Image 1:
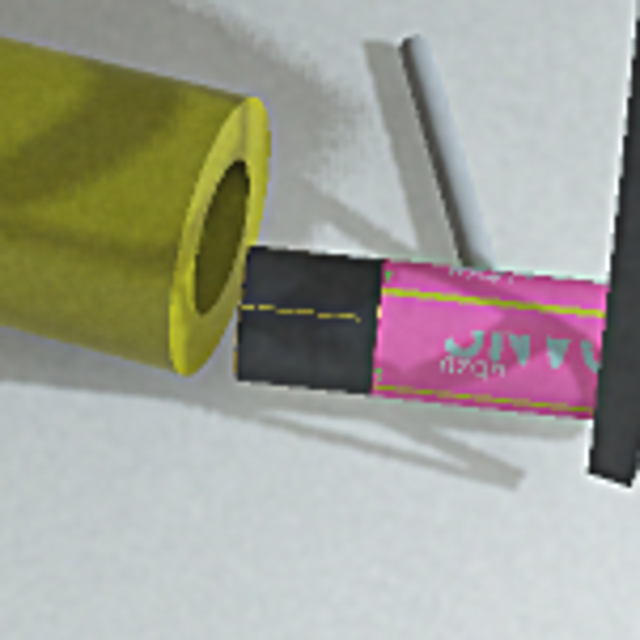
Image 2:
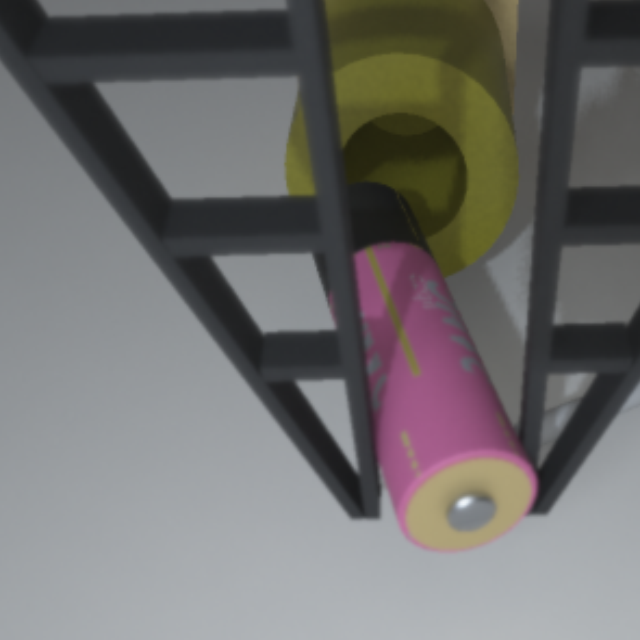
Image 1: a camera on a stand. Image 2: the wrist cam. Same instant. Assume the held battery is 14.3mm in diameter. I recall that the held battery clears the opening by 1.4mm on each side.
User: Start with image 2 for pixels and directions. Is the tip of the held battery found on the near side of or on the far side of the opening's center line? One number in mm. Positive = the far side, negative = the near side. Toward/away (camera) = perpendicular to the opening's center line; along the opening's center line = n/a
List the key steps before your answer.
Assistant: Image 2: tip at [362, 233], opening at [402, 181]
Image 1: tip at [240, 312], opening at [221, 237]
Let g be the gap along the axis, d the offset away from image 2's camera, and s the offset to the right in image 2
s ≈ -4.8 mm
In image 2 it looks 6.5 mm out along the axis: 0.45 g + 0.89 d + 0.04 s = 6.5
In image 1 it looks 3.8 mm out along the axis: 0.97 g + 0.15 d + 0.21 s = 3.8
Solving: g = 4.1 mm, d = 5.4 mm
So: 5.4
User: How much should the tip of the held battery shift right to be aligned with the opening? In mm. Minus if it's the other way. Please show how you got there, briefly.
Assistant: Tip at [362, 233], opening at [402, 181]
Gap along the axis ≈ 4.1 mm
Pushed straight in, it lands at [363, 216]
Its miss has a component of 36.6 px left
Scale that way ≈ 7.59 px/mm
Offset = 36.6 / 7.59 = 4.8 mm
So: 4.8
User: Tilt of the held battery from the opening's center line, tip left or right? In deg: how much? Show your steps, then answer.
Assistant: Tip at [362, 233]
50 mm back along its center line: [469, 507]
If it were straight, that would be at [338, 511]
The difference has a component of 130.4 px right
At about 10.27 px/mm, that's 130.4 / 10.27 = 12.7 mm
Its tail end leans asin(12.7 / 50) = 15° that way, so its tip points left
So: 15 degrees left
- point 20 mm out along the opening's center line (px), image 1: [404, 284]
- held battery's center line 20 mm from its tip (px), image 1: [433, 333]
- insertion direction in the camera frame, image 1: [-0.90, -0.23, 0.37]
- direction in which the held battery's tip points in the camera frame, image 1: [-0.98, -0.10, 0.17]
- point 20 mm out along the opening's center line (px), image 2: [399, 267]
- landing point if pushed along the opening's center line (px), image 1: [202, 302]
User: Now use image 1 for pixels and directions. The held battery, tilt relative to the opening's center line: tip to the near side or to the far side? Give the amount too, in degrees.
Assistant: 12 degrees to the near side
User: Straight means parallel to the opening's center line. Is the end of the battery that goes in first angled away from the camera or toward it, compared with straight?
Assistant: toward
